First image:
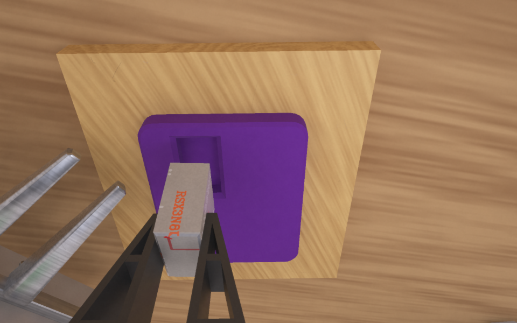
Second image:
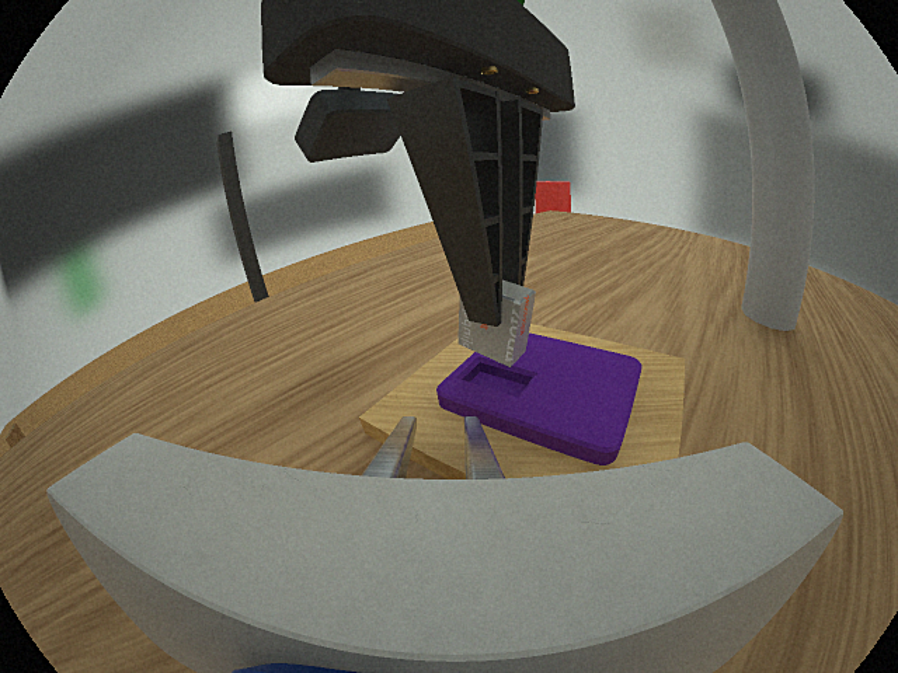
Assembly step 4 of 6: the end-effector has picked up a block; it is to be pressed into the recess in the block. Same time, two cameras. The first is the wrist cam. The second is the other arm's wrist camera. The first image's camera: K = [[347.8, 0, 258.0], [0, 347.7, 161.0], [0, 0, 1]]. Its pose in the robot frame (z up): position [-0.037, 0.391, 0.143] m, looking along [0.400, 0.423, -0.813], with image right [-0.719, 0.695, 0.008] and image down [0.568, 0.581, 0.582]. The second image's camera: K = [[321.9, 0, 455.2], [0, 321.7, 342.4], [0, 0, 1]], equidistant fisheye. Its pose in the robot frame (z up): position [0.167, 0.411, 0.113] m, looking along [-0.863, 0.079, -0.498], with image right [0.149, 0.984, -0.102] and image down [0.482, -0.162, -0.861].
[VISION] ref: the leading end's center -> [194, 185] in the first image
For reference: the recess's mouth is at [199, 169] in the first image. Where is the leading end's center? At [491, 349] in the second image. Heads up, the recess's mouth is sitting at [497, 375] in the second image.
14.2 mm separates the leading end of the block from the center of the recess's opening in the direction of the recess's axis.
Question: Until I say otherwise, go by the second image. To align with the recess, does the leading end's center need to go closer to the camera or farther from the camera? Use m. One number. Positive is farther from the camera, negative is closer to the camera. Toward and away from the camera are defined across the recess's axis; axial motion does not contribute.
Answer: -0.001
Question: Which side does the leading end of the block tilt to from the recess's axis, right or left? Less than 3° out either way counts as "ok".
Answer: Left
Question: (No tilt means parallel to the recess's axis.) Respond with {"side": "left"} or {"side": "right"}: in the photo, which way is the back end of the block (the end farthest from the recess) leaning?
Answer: {"side": "right"}
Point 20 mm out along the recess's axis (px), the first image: [192, 200]
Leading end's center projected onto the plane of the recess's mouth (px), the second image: [492, 374]
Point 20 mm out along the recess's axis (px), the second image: [495, 339]
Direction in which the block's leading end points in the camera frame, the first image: [-0.01, -0.70, 0.71]
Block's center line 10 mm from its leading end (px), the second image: [493, 331]
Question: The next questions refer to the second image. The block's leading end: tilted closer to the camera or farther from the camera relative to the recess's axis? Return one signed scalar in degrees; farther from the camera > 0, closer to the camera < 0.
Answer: 5
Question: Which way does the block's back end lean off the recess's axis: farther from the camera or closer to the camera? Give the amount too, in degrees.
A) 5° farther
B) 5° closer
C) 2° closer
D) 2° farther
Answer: B
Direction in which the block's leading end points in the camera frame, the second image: [-0.03, 0.81, 0.58]
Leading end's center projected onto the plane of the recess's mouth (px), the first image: [198, 165]
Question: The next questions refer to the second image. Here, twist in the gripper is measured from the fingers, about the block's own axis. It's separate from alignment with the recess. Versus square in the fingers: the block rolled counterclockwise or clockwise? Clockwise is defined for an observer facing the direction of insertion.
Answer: Clockwise
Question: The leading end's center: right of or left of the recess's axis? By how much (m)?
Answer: Left, 0.002 m
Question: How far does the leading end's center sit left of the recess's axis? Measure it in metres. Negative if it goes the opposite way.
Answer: 0.002
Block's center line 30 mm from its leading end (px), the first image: [183, 252]
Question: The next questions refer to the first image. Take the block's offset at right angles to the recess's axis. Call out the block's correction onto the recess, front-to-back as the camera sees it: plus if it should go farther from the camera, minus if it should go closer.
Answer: +2 mm
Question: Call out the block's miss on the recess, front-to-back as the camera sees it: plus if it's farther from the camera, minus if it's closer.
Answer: -2 mm
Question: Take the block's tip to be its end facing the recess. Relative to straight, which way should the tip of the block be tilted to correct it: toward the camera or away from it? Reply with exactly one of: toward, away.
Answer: away
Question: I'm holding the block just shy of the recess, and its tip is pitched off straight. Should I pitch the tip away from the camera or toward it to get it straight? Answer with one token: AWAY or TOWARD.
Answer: AWAY
